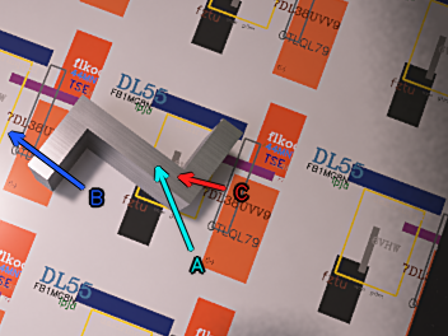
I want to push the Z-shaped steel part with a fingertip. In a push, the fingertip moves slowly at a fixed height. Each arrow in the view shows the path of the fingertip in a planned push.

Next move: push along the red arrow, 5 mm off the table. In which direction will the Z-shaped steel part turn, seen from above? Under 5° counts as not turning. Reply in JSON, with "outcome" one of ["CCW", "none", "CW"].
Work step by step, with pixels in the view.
The push goes from [223, 188] to [180, 177].
In the view, it goes mostly left.
The center of mass is at [131, 158]. Projected to the push's height, it's at [129, 163].
The push's line passes through the center of mass.
Pushing left, through the center of mass, slides it with almost no turn.
Answer: {"outcome": "none"}
